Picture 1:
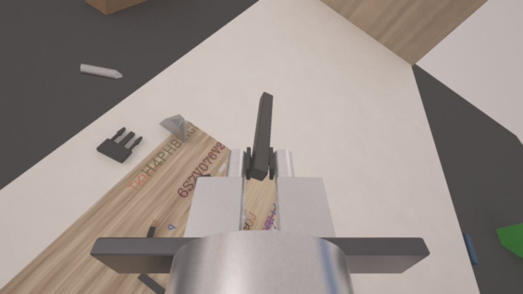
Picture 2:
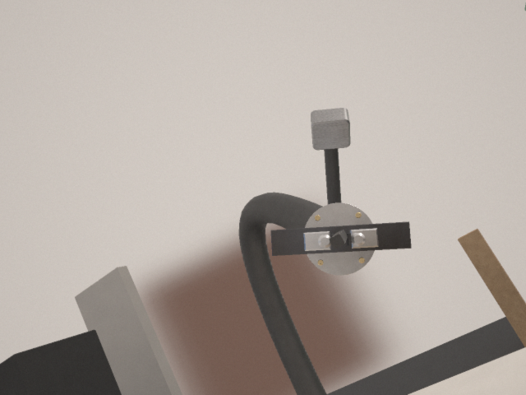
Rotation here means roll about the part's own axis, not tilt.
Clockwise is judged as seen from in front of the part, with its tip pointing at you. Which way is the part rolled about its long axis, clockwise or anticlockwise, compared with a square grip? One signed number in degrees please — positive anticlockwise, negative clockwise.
+25
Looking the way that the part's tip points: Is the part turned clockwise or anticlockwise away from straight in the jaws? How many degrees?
25° clockwise
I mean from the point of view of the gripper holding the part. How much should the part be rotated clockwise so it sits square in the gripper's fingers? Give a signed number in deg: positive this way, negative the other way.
-25
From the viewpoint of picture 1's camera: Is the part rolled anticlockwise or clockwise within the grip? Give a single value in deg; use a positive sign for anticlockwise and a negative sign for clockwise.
-25
